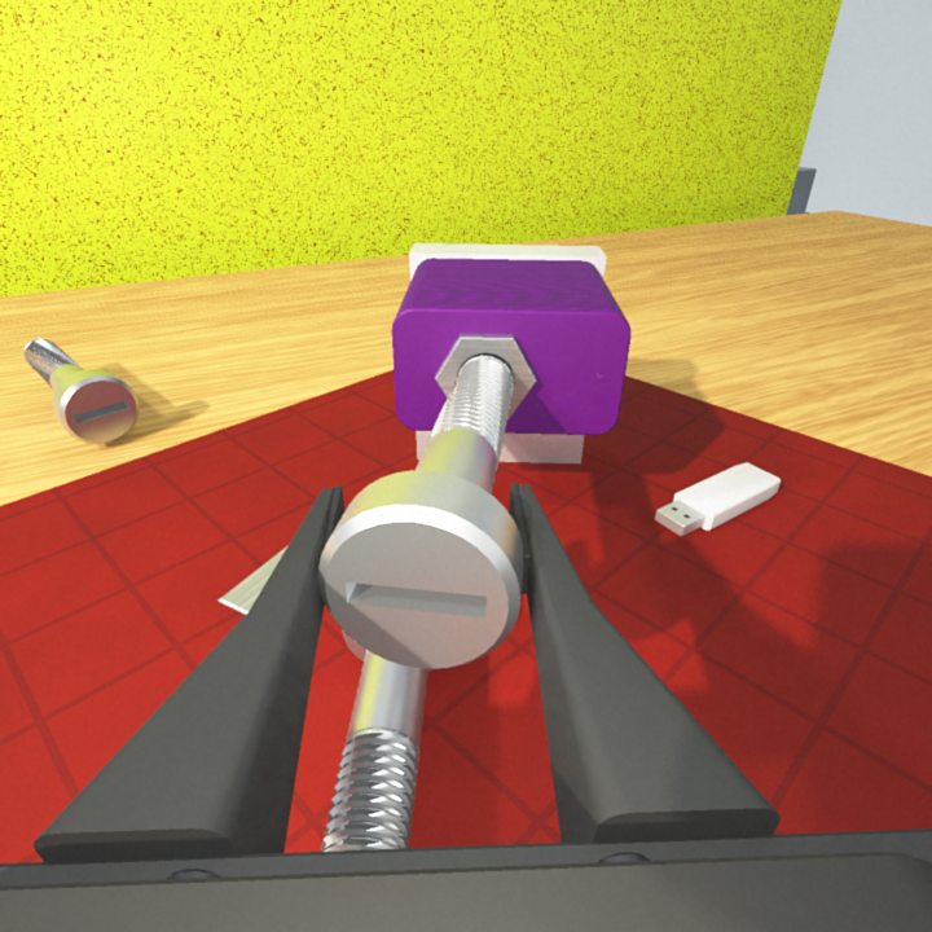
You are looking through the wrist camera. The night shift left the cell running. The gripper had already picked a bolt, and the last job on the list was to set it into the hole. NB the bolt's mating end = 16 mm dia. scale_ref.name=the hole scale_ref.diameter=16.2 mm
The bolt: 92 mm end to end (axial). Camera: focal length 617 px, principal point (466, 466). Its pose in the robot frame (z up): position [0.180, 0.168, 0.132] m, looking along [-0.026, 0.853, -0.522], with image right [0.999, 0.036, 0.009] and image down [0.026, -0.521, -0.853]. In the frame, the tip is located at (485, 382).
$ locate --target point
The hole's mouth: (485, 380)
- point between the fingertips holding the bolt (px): (427, 502)
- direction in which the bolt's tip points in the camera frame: [0.14, -0.46, 0.88]
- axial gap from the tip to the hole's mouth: 0.10 cm
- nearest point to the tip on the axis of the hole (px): (485, 382)
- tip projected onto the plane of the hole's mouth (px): (485, 380)
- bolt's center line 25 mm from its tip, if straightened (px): (484, 424)

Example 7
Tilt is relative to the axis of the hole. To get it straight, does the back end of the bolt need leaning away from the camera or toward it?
Away from the camera

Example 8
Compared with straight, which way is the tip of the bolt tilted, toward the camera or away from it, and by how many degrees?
Away from the camera, 3.5°

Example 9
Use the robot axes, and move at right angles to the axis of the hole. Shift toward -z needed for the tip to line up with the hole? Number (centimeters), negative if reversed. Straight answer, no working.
-0.01

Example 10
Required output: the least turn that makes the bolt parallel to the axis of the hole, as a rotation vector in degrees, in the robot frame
[3, 0, 6]

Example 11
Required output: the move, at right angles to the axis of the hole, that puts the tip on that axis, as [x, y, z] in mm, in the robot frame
[0.0, 0.0, 0.1]
